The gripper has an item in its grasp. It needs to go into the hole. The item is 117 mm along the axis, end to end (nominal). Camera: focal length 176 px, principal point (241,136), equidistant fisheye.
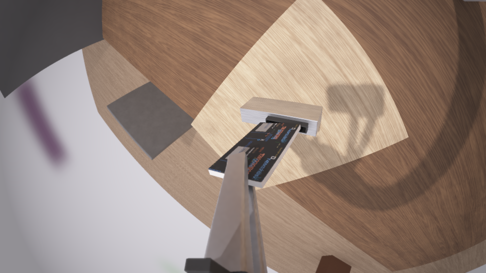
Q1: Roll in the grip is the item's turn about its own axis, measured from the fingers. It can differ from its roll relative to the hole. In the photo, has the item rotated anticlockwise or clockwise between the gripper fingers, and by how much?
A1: It has rotated 4° clockwise between the fingers.
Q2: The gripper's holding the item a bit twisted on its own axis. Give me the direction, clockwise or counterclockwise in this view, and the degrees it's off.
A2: Clockwise, 4°
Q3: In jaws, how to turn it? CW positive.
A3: -4°
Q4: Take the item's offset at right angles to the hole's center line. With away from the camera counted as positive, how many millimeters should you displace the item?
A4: 3 mm
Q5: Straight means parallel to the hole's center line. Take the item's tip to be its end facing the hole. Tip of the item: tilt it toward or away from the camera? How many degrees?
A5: Toward, 6°
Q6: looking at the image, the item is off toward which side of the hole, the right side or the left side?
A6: the left side
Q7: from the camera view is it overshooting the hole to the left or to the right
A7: to the left
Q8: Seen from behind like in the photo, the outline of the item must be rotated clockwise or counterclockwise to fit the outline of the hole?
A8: clockwise
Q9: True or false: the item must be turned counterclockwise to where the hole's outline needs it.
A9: False
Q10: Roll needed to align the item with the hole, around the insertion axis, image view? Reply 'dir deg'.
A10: cw 9
